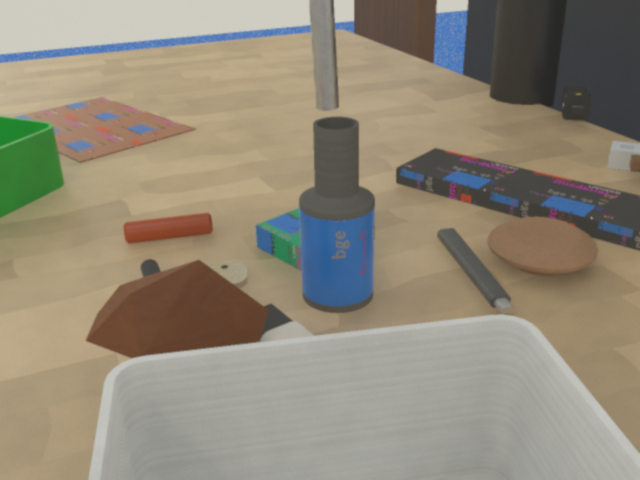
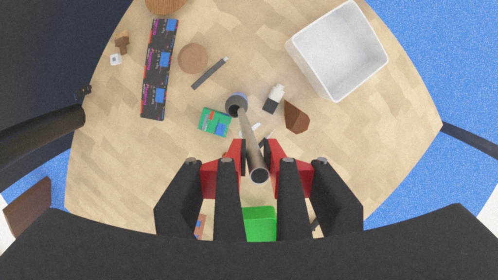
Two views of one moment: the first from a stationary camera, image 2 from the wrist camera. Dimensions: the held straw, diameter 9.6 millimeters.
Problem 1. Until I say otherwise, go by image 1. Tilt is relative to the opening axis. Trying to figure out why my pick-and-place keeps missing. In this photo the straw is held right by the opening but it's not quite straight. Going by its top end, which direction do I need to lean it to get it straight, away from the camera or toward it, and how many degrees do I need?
Away from the camera, 5°
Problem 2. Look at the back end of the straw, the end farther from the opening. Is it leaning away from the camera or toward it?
Toward it
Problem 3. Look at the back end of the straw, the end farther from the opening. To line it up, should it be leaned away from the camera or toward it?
Away
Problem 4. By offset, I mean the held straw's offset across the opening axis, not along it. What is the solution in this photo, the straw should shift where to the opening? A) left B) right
B
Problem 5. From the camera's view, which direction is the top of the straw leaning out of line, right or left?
Left
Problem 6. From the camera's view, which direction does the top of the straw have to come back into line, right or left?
Right
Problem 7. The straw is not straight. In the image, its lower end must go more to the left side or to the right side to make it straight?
left
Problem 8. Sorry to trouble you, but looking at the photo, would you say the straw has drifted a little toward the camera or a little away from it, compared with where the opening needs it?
toward
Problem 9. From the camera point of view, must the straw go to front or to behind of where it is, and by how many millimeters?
To behind, 8.4 mm
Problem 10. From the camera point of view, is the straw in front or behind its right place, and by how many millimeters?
In front, 8.4 mm
